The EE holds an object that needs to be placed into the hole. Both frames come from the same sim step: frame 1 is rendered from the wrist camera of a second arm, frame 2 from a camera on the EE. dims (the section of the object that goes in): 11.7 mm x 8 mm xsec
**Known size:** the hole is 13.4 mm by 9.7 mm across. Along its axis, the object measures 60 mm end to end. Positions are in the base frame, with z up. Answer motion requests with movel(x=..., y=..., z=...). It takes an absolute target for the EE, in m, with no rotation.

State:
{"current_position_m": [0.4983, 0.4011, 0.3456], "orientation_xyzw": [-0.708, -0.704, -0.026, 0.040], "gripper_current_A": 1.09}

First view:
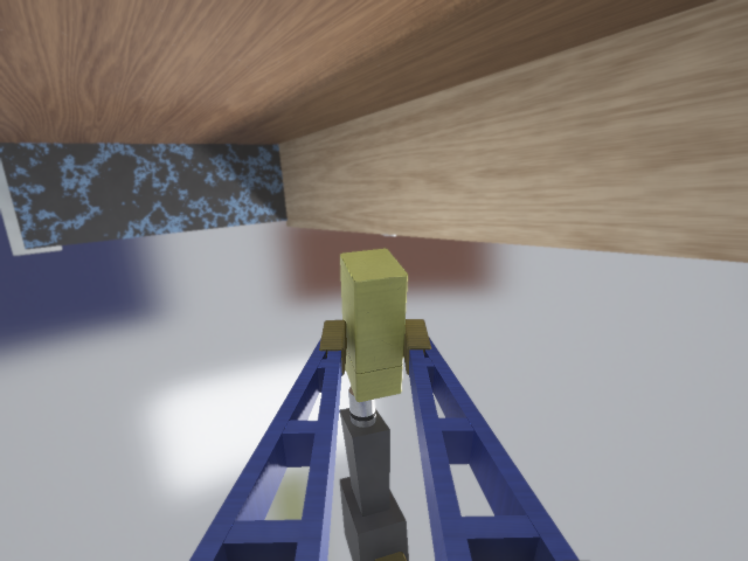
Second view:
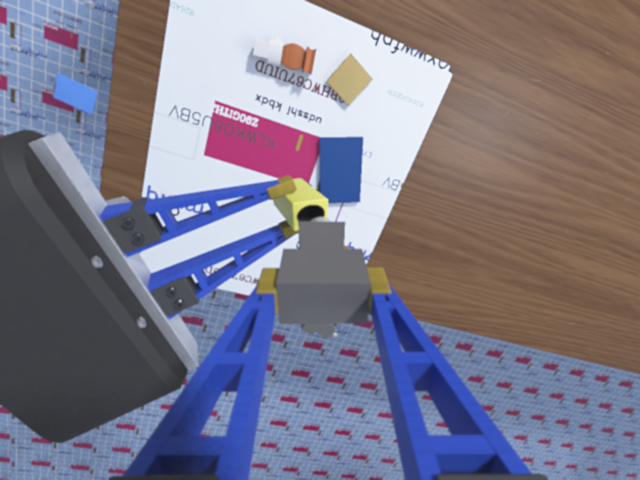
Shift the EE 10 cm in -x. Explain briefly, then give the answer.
Now at [0.4983, 0.4011, 0.3456]
Move by [-0.1000, 0.0000, 0.0000]
x: 0.4983 - 0.1000 = 0.3983
y: 0.4011 + 0.0000 = 0.4011
z: 0.3456 + 0.0000 = 0.3456
Answer: movel(x=0.3983, y=0.4011, z=0.3456)
